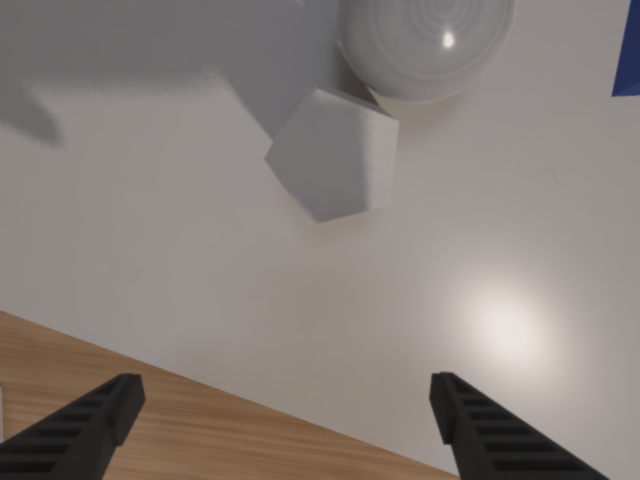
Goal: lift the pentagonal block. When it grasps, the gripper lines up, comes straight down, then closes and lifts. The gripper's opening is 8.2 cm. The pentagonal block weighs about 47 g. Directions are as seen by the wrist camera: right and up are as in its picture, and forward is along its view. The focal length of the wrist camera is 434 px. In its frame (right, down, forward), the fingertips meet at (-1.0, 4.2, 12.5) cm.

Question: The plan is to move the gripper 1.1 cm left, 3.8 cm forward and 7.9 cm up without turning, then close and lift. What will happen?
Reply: A finger hits the pentagonal block on the way in.

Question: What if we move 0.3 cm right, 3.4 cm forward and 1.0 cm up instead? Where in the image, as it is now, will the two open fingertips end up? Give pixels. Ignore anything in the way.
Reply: (191, 326) and (415, 325)

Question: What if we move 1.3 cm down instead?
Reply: (144, 432) and (429, 431)

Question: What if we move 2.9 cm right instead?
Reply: (245, 386) and (530, 385)

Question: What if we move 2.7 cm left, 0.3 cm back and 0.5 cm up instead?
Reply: (45, 371) and (337, 370)

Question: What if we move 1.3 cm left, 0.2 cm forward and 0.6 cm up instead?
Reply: (102, 364) and (382, 362)

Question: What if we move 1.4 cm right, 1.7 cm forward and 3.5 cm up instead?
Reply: (207, 261) and (459, 260)

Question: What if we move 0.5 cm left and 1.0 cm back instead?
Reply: (108, 398) and (418, 397)

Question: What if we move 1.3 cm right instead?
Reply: (188, 384) and (474, 383)
